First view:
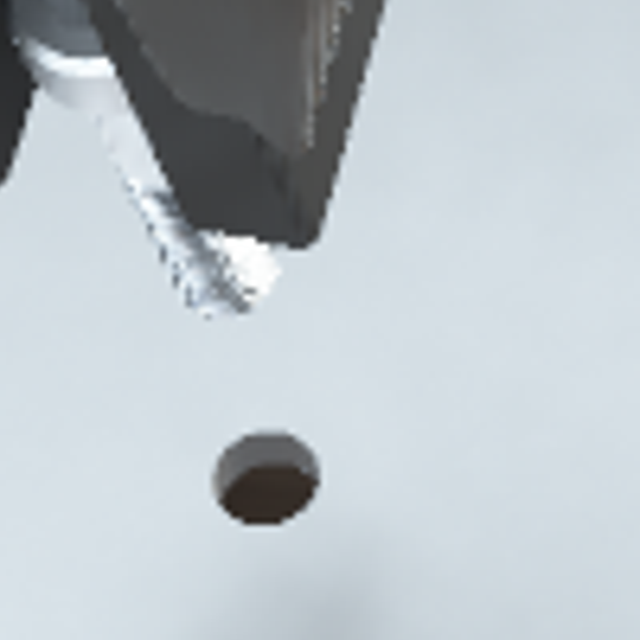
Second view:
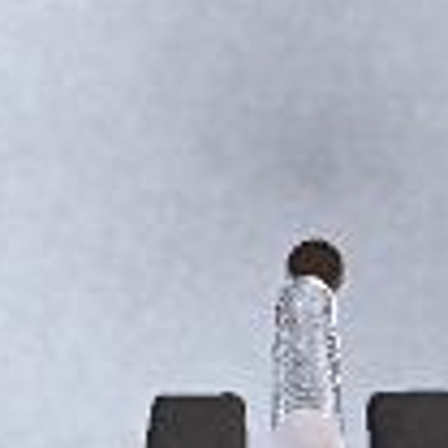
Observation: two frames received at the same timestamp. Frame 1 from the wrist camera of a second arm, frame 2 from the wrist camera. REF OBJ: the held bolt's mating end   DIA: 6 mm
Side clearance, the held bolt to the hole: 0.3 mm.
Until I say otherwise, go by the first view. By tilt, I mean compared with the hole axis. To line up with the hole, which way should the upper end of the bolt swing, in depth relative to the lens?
Away from the lens
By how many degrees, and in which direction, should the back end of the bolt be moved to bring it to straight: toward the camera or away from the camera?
10.0°, away from the camera
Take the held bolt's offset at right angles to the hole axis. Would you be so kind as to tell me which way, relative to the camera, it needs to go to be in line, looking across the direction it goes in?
Toward the camera
